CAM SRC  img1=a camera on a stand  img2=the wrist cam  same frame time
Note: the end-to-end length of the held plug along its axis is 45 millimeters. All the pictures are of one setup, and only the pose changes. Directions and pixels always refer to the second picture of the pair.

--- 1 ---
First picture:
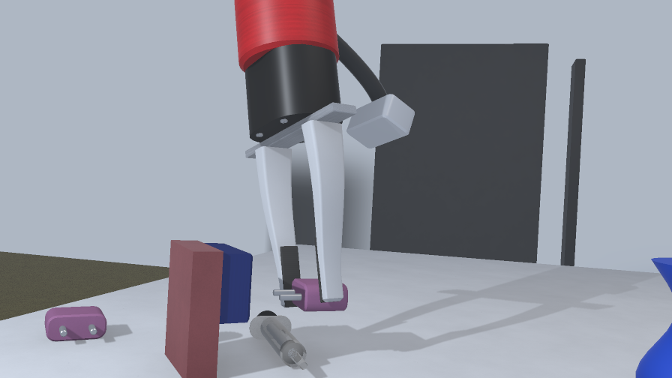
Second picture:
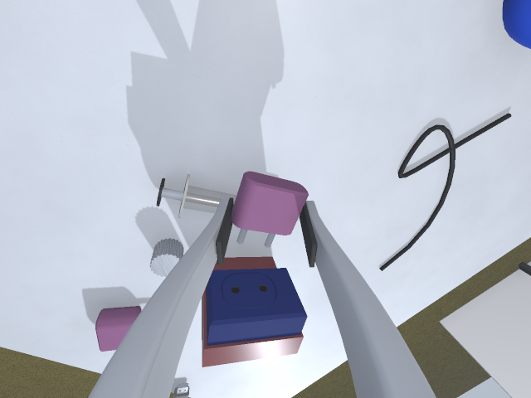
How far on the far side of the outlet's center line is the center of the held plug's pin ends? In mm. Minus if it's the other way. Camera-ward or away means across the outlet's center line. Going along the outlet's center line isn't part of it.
+9.5
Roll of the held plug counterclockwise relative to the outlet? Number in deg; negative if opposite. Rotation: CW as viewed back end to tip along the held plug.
-1
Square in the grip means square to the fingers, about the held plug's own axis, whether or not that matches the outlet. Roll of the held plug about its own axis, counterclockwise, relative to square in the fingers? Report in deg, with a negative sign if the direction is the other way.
+14
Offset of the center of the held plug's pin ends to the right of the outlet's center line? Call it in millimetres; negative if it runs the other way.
-3.4
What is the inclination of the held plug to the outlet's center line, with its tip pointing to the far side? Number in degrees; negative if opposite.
-2
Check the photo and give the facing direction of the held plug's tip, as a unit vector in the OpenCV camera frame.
[-0.32, 0.87, 0.38]
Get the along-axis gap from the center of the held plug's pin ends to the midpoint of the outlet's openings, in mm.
29.2

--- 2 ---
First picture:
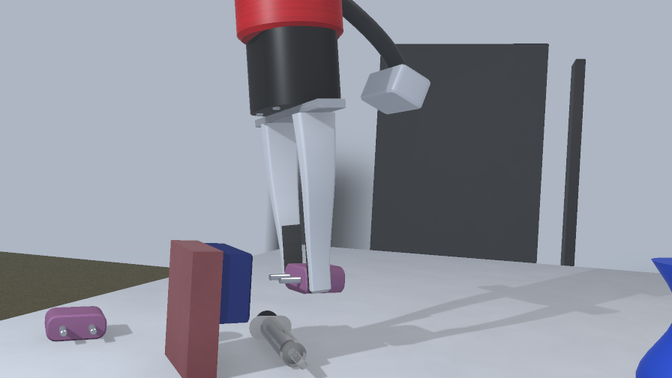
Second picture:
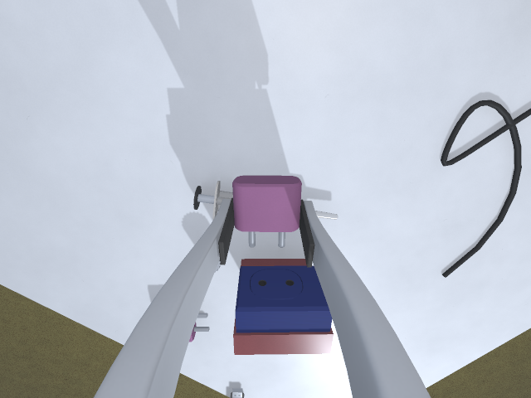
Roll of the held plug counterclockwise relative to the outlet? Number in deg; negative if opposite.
-2
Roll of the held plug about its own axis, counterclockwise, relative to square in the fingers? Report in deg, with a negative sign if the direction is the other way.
0
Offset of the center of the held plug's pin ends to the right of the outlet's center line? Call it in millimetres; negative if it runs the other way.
-6.9
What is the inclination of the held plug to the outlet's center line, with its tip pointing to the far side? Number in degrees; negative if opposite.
0
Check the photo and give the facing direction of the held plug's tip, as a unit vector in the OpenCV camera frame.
[0.00, 0.93, 0.37]
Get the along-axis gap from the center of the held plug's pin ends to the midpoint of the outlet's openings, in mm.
29.9

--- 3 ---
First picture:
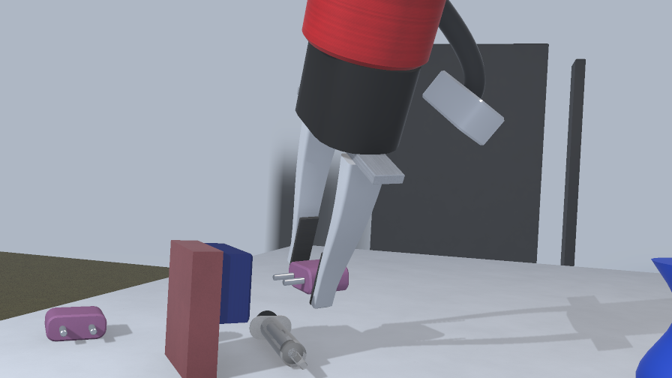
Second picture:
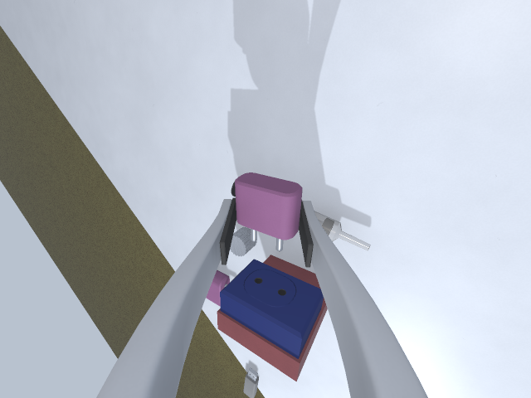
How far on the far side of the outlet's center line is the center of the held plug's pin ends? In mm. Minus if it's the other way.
+3.3
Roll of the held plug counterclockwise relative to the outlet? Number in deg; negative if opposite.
+1
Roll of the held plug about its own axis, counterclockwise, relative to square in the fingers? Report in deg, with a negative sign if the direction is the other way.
-29
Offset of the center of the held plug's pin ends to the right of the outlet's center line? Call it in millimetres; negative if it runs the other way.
-4.5
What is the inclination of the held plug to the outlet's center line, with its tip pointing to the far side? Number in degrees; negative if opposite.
+4
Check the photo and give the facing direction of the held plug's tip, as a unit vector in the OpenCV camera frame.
[-0.01, 0.89, 0.46]
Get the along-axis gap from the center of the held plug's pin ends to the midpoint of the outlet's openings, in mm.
32.3

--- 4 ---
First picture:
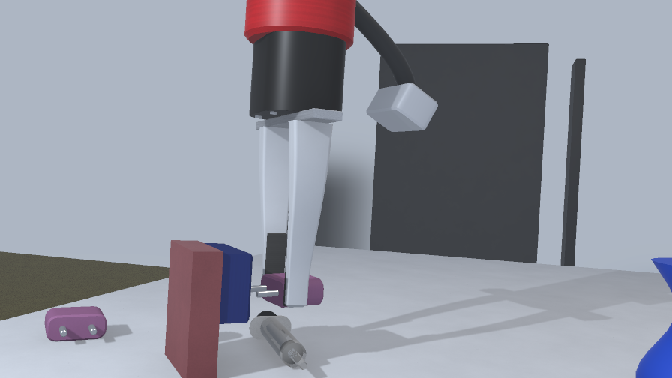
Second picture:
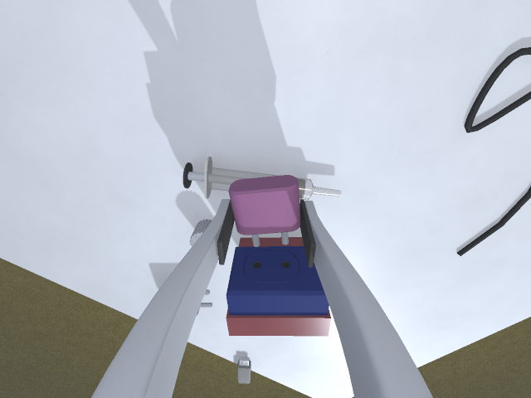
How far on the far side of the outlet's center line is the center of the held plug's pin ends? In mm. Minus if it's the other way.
+7.3
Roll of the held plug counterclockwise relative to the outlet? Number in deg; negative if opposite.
0
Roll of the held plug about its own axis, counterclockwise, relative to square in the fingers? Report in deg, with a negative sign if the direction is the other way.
0
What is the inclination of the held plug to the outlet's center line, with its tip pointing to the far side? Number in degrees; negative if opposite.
+1
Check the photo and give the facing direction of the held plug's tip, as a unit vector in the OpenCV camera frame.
[0.12, 0.87, 0.48]
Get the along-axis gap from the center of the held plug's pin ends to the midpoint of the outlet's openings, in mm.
11.1
